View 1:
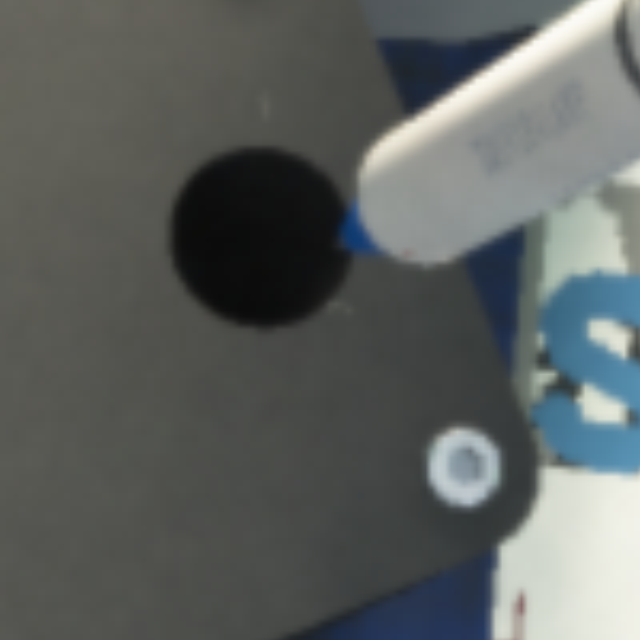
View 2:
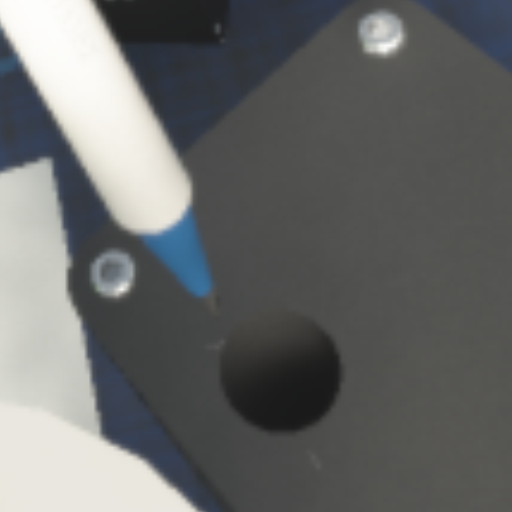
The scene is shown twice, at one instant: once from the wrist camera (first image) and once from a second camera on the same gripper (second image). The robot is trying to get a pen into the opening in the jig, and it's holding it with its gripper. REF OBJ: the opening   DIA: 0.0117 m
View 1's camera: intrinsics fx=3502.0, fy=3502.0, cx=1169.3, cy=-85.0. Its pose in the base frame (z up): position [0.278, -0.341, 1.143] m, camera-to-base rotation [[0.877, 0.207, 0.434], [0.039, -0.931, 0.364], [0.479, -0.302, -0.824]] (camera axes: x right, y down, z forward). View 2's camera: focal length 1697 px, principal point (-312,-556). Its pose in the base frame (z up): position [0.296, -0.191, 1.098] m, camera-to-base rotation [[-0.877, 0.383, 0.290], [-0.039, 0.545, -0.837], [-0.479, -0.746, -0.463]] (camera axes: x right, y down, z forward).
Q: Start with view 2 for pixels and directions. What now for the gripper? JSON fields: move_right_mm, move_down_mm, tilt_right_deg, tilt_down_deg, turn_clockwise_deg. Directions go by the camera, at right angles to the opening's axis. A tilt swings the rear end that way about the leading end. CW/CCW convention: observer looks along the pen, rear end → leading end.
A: {"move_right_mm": 2.9, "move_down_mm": 2.1, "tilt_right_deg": -1, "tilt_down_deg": 5, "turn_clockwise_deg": 0}
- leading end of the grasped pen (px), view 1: (342,244)
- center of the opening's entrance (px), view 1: (262,237)
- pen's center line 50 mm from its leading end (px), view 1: (602,91)
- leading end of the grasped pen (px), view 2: (216,313)
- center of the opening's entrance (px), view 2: (279,369)
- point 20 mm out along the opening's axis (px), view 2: (209,261)
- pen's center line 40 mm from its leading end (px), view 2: (62,39)
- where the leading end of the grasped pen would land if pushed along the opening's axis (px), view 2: (245,356)
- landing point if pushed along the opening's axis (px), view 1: (304,274)
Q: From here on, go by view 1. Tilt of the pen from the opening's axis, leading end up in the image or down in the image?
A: up
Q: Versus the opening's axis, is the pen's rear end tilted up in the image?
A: no
